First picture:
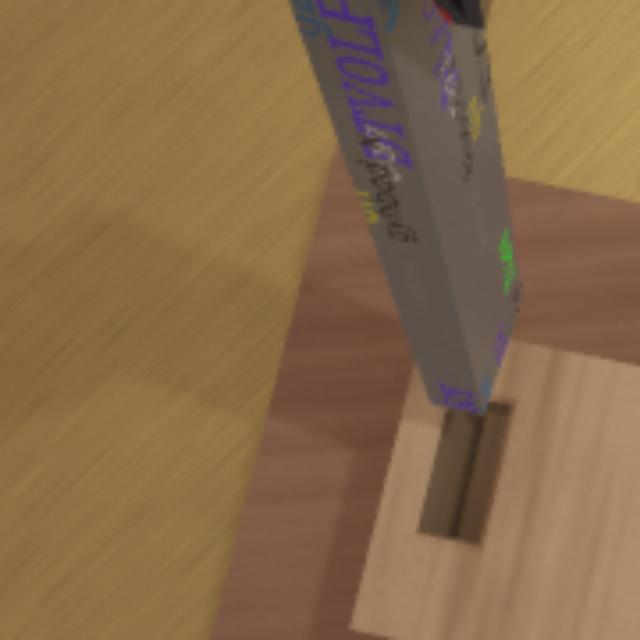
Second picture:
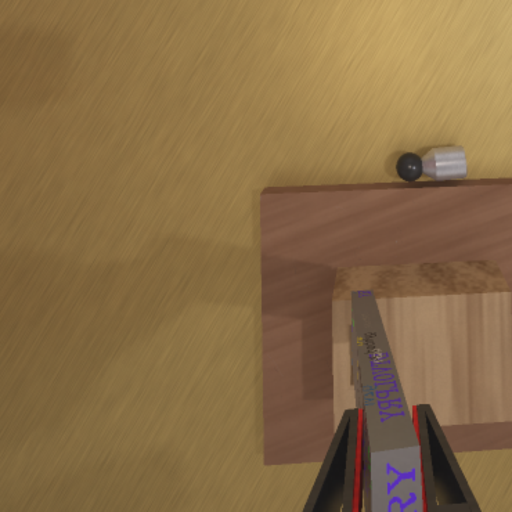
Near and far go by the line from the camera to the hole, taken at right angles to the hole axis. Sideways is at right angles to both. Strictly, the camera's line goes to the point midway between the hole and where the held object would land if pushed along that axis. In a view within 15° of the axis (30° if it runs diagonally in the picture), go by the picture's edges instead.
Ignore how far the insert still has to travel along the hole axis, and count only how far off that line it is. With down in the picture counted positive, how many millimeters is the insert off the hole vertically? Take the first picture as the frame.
-18.1 mm
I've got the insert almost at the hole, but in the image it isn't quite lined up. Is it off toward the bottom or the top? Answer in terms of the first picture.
top
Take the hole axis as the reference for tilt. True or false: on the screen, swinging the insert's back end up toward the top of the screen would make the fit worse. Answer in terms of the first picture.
True
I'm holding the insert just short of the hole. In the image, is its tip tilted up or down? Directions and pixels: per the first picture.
Down
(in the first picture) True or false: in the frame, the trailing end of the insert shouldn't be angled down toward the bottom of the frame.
False
